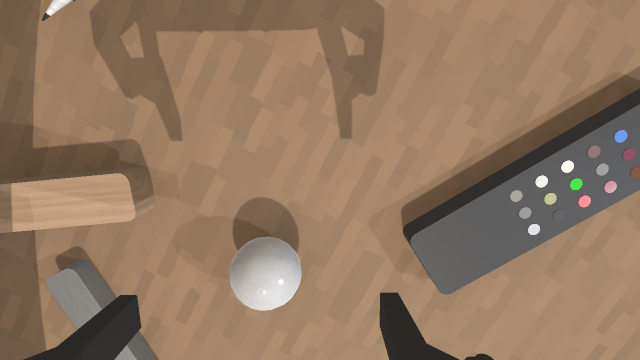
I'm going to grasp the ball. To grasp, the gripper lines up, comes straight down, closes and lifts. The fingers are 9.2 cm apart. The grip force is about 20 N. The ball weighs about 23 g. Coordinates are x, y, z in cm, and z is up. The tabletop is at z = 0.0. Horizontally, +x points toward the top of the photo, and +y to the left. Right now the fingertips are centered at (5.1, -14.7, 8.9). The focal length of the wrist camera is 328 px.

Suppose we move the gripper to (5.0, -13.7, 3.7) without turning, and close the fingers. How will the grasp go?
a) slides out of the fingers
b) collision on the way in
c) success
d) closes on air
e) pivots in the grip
a

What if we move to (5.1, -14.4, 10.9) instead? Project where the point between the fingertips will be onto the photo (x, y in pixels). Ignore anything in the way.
(238, 347)

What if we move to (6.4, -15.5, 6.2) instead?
(286, 251)

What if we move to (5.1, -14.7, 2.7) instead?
(279, 246)
